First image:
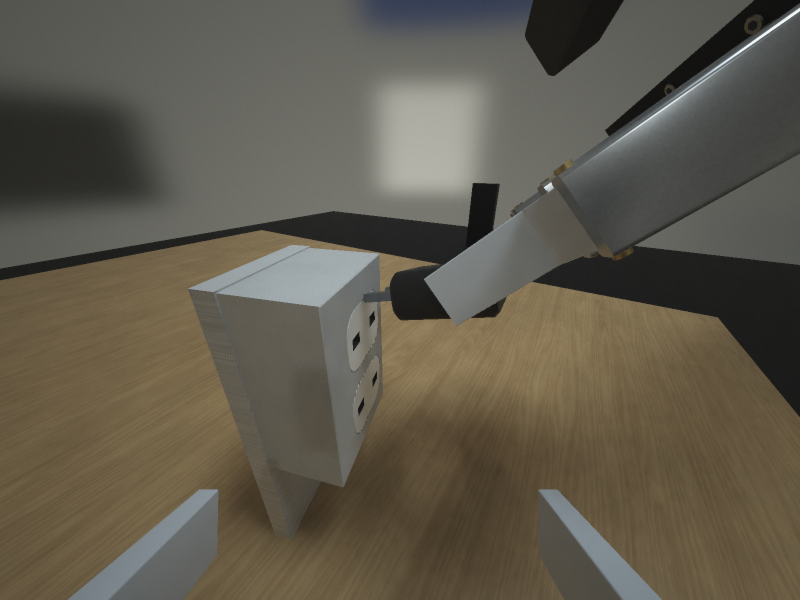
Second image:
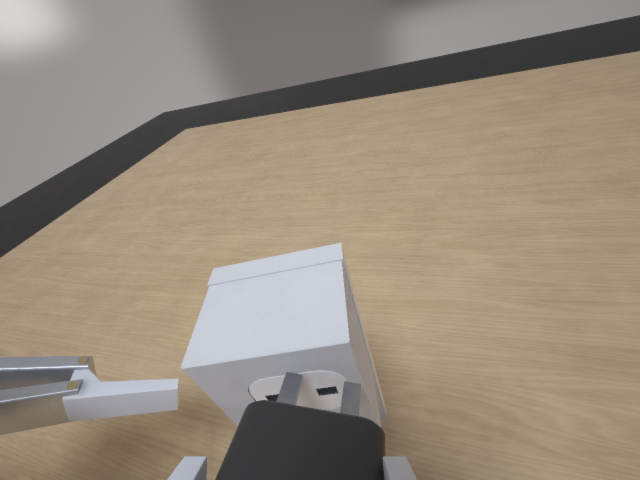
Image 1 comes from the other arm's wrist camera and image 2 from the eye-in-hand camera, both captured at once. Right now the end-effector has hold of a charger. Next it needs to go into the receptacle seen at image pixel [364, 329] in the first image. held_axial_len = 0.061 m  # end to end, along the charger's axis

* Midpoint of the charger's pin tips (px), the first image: (377, 293)
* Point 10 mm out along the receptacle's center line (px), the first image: (383, 331)
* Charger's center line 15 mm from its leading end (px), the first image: (403, 291)
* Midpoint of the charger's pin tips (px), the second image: (323, 380)
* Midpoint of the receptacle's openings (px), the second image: (301, 394)
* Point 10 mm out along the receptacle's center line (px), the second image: (300, 420)
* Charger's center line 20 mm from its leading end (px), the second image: (312, 431)
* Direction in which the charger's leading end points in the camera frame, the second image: [0.18, -0.43, 0.89]
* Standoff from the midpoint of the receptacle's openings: 3.0 mm
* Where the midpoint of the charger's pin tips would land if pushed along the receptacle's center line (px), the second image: (323, 372)
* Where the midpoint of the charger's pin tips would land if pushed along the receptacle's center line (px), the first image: (372, 293)
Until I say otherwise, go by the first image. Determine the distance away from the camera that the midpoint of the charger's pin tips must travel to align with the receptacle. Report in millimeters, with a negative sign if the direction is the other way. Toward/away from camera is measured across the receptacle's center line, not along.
-3.9
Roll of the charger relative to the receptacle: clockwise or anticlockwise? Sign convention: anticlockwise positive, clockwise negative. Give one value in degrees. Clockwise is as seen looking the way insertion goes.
-14
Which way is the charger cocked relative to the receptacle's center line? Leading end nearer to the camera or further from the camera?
Further
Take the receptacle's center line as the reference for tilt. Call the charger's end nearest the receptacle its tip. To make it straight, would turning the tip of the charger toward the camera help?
Yes
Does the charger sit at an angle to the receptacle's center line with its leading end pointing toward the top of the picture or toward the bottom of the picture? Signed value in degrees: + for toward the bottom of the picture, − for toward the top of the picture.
9
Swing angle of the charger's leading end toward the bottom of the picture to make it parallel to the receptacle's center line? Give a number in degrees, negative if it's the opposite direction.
-9
